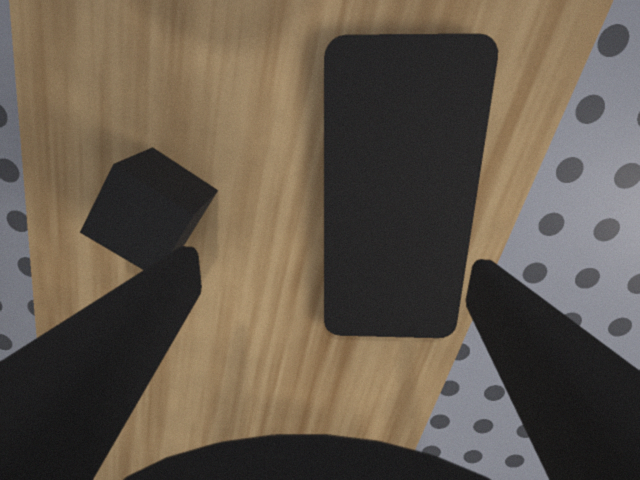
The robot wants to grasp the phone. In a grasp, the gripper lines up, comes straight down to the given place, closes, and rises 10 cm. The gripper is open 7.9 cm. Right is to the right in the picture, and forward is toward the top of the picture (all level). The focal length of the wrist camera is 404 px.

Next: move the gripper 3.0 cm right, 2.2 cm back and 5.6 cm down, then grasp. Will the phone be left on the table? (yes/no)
yes

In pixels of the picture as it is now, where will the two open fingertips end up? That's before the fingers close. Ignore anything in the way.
[314, 256] and [494, 264]

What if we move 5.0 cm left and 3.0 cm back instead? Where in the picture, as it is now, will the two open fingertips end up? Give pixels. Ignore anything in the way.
[62, 348] and [299, 361]

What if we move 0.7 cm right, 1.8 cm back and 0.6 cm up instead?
[222, 334] and [488, 348]

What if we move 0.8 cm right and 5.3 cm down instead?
[260, 212] and [451, 220]

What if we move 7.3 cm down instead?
[250, 197] and [422, 204]

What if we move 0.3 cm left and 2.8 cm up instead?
[147, 326] and [490, 343]

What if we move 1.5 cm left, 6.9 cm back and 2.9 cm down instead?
[206, 380] and [389, 390]

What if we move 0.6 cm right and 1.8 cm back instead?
[226, 321] and [481, 334]
